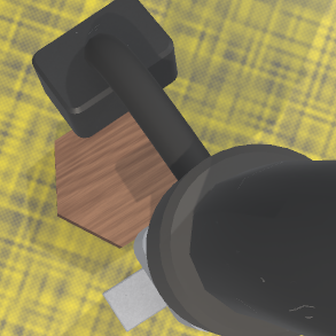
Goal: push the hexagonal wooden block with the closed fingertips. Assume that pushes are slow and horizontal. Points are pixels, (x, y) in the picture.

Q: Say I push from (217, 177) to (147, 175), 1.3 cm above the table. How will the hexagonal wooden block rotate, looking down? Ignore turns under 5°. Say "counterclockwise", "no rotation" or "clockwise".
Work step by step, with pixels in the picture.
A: In the picture, it goes mostly left.
The center of mass is at (117, 176).
The push's line passes through the center of mass.
Pushing left, through the center of mass, slides it with almost no turn.
Answer: no rotation
